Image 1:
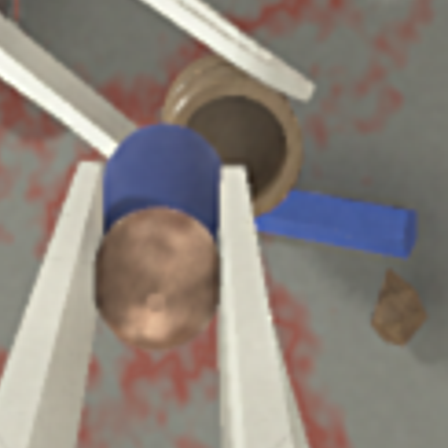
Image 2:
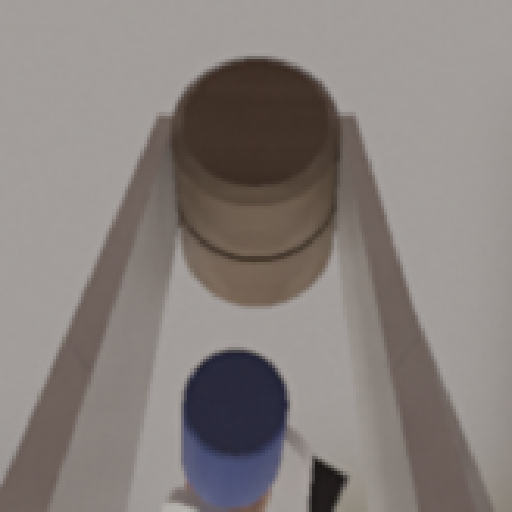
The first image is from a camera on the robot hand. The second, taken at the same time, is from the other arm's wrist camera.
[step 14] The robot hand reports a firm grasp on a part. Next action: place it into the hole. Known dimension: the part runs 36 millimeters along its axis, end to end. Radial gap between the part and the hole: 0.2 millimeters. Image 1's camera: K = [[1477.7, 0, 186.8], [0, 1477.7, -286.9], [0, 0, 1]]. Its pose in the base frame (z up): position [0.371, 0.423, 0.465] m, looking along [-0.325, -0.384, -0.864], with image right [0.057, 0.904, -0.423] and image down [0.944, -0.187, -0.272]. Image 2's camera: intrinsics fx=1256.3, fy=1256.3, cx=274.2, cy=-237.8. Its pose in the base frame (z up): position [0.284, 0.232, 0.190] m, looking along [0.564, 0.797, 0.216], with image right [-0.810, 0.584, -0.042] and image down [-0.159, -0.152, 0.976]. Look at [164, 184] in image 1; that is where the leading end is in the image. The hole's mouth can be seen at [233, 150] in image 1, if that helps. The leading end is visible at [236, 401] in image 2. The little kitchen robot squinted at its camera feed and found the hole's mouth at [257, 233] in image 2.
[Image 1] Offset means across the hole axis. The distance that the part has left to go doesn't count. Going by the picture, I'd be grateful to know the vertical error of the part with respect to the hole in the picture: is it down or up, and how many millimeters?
Up, 2 mm
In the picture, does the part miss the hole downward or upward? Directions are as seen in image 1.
It misses upward in the picture.
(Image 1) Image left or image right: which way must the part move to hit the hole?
Image right
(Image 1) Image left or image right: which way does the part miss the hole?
Image left
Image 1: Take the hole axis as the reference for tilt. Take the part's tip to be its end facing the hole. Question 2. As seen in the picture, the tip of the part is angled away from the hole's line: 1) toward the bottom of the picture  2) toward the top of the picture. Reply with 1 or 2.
2
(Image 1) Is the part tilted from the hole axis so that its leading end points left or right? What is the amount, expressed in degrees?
right, 1 deg
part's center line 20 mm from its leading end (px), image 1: [160, 242]
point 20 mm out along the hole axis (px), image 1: [240, 186]
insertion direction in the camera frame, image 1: [-0.01, 0.08, 1.00]
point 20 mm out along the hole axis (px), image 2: [258, 311]
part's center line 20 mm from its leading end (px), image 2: [230, 459]
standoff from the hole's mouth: 27 mm
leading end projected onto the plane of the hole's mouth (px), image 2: [231, 304]
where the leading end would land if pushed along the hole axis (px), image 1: [165, 136]
